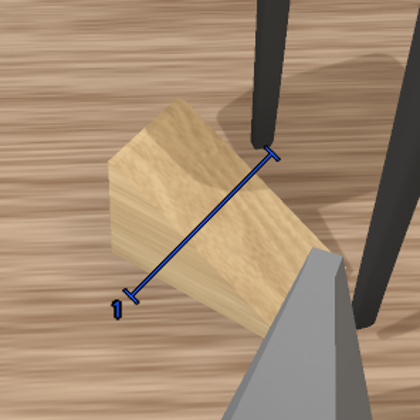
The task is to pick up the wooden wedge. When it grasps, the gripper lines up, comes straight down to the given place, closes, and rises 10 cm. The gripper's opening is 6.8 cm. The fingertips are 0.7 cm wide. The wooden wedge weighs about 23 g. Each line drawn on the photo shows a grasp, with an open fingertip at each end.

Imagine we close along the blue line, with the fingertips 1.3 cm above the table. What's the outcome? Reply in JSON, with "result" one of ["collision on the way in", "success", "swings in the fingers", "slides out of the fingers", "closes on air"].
{"result": "success"}
